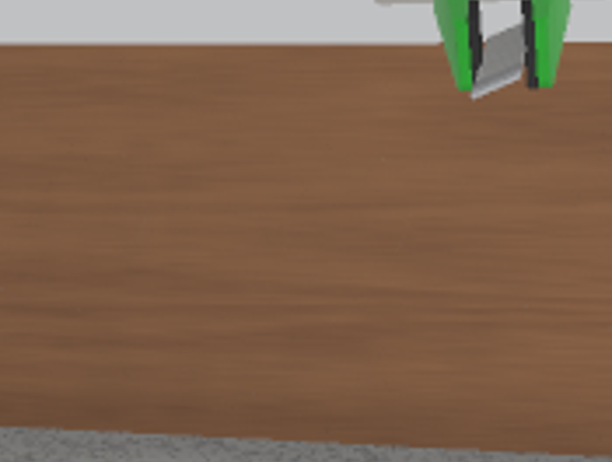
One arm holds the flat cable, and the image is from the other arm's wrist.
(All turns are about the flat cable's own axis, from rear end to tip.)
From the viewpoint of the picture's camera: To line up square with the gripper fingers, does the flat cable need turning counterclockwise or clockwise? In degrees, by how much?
Clockwise, 23 deg
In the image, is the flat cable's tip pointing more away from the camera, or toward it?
Toward
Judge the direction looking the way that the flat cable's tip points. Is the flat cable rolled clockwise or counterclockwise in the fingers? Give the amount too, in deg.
Clockwise, 23 deg
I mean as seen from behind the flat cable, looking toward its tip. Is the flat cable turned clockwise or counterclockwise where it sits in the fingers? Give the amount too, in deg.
Clockwise, 23 deg
